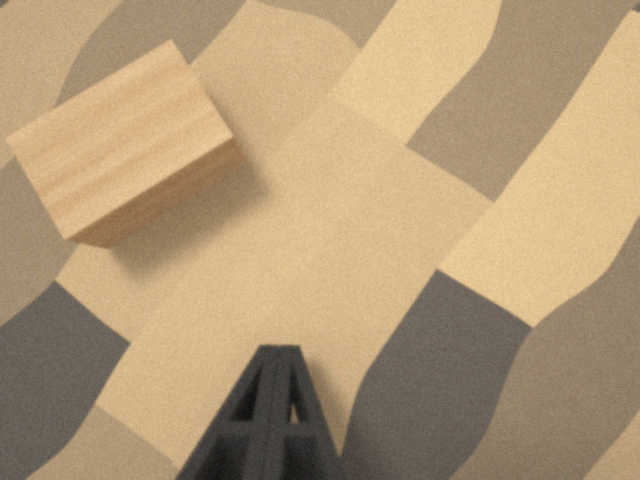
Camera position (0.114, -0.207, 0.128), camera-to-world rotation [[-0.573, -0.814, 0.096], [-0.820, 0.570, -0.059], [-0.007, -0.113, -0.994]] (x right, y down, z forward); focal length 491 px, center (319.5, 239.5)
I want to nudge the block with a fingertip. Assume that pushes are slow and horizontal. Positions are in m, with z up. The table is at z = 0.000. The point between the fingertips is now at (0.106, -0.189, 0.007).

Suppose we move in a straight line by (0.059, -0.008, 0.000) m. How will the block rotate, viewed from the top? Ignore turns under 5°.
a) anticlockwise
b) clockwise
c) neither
a

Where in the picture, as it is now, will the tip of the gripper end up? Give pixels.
(174, 151)

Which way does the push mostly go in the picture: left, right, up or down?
up

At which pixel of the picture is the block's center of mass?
(137, 151)
